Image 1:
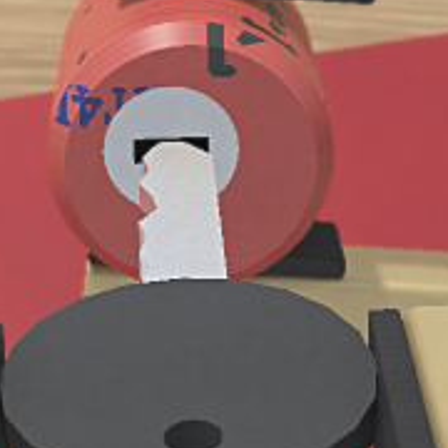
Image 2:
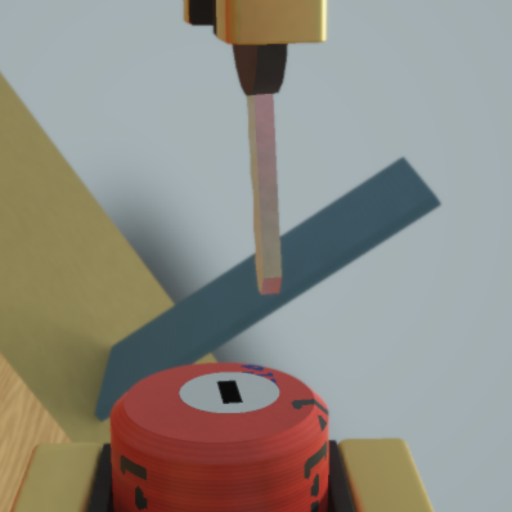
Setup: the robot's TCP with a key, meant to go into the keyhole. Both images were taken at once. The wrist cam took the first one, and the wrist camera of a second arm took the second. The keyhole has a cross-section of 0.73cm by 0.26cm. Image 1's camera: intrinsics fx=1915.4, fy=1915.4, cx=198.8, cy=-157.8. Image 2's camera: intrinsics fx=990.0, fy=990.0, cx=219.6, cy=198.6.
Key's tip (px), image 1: (171, 154)
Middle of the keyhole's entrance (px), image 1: (171, 150)
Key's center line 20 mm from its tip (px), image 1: (179, 263)
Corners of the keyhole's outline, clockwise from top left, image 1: (132, 138), (208, 136), (209, 161), (133, 163)
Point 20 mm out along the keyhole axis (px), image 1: (172, 239)
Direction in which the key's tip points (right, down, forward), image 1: [-0.05, -0.28, 0.96]
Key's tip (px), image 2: (268, 291)
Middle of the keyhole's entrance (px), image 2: (229, 392)
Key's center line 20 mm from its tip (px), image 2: (261, 138)
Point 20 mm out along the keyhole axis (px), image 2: (227, 244)
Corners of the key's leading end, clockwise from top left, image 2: (258, 289), (276, 287), (279, 292), (261, 294)
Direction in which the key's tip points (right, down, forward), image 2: [0.06, 0.97, 0.25]
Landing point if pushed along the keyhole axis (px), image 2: (269, 389)
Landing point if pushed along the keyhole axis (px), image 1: (170, 99)

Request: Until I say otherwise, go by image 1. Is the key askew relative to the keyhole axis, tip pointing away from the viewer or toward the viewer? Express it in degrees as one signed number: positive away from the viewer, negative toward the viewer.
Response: -3

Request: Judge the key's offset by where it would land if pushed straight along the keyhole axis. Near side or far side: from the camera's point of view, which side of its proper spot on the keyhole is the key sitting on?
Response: Near side

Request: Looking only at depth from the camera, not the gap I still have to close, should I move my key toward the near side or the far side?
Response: Toward the far side.

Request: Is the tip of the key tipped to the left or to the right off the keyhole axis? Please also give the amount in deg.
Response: 1° left

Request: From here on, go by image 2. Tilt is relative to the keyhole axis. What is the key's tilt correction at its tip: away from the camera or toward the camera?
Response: The tip needs 2° toward the camera.

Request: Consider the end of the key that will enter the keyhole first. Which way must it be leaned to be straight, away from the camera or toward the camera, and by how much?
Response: Toward the camera, 2°

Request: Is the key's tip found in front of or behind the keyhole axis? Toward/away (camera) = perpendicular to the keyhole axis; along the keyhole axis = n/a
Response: Behind

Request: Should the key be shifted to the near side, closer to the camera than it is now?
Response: Yes
